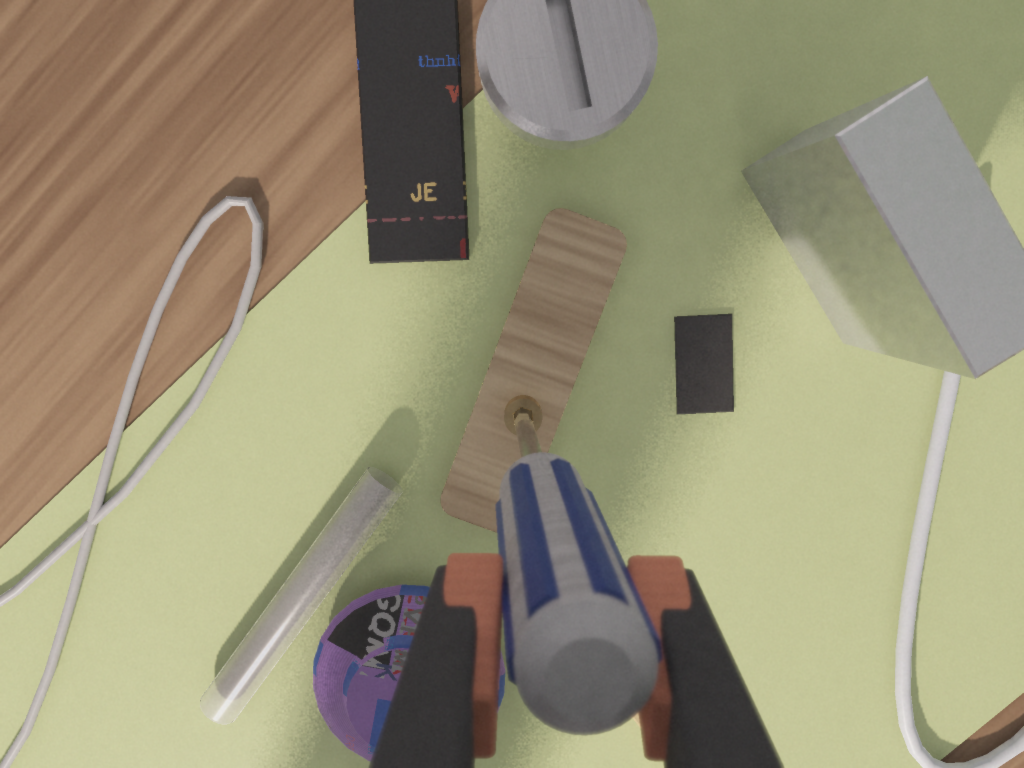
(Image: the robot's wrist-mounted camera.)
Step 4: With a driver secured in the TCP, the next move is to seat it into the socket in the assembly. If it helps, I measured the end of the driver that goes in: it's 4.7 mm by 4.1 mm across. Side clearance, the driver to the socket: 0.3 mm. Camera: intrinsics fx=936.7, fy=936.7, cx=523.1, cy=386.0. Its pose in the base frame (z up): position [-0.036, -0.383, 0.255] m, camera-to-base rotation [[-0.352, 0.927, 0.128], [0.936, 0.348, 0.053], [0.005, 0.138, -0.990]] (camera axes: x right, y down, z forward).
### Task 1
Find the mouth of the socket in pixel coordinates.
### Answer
x=523, y=417
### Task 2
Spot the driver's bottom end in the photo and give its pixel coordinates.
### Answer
x=523, y=421
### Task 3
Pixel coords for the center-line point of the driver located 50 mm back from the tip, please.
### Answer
x=534, y=466
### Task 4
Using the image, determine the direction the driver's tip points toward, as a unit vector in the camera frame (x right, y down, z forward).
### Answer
[-0.05, -0.15, 0.99]
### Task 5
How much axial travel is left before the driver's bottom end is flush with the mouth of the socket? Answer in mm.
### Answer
Unclear from nearly end-on: about 0 to 20 mm. A side view would help.
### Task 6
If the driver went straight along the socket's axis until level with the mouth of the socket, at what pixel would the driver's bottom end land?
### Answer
x=522, y=418
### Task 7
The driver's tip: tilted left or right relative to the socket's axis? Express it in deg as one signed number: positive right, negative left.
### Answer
-3
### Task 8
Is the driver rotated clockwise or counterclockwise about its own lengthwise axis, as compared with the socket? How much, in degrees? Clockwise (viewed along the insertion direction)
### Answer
counterclockwise, 20°
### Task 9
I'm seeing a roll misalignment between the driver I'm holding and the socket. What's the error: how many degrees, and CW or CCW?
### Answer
20° CCW
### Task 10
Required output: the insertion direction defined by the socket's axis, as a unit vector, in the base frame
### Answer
[0.00, 0.00, -1.00]
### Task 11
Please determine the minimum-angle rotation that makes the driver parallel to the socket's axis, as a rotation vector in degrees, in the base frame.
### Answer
[3, 0, 0]
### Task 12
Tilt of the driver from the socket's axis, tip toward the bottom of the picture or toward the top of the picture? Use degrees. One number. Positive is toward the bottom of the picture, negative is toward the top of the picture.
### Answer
-1
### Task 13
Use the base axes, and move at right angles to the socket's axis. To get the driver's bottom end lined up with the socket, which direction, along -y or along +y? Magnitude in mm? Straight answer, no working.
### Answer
0.0 mm
